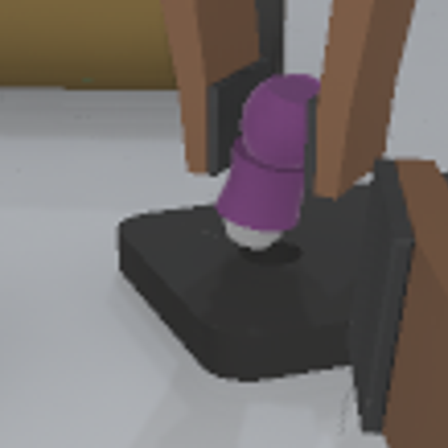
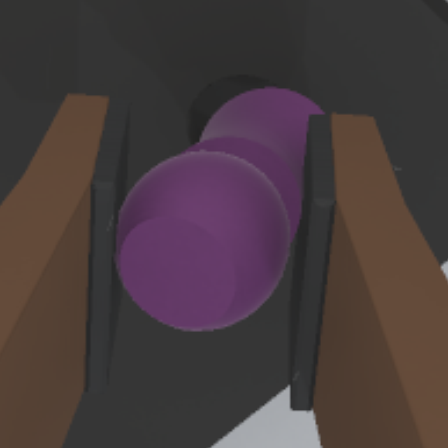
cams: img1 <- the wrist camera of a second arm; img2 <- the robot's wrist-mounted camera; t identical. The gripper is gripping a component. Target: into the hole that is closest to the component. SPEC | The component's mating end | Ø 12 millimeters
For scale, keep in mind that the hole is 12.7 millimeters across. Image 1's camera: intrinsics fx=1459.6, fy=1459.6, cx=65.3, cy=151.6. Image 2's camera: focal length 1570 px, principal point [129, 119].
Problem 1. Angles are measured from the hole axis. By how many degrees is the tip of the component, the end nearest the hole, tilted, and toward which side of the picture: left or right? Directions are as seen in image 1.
15° to the left
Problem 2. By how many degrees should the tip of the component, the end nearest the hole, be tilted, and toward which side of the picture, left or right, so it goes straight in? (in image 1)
15° to the right
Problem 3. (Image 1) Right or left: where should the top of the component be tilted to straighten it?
left
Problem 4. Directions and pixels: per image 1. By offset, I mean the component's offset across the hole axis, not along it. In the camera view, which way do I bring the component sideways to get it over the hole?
To the right
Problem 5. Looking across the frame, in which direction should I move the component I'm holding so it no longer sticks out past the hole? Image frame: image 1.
To the right.
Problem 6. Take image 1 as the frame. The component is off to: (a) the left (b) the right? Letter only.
a
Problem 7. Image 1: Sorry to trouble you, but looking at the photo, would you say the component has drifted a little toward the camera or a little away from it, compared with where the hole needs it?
away
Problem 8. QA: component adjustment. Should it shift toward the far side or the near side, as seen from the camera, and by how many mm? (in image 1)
Near side, 1.2 mm
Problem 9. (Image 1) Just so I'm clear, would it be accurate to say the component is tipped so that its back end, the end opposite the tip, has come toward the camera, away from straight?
Yes
